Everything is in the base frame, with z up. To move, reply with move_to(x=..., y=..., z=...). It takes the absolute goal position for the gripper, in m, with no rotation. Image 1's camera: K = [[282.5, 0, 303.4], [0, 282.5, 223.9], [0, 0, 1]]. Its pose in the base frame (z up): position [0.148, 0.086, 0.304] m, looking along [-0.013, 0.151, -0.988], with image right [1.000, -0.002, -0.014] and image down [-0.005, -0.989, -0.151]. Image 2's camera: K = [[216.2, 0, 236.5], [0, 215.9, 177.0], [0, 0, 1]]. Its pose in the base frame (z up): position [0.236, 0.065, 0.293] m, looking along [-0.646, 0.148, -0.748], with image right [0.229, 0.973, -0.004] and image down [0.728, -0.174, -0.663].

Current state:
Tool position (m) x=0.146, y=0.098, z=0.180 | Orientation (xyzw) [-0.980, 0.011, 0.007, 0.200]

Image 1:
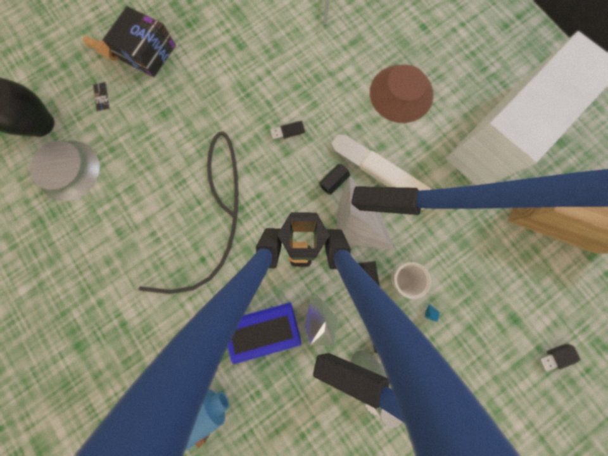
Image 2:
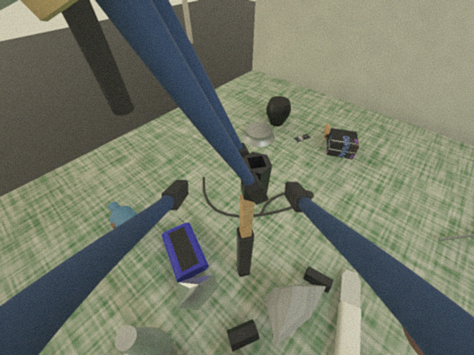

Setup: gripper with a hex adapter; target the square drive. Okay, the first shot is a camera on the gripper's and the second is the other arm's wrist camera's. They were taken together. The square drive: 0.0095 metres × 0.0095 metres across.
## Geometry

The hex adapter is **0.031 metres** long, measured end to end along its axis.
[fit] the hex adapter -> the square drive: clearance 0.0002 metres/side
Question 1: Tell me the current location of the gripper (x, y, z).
x=0.146, y=0.098, z=0.180

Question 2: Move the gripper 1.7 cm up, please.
move_to(x=0.146, y=0.098, z=0.197)
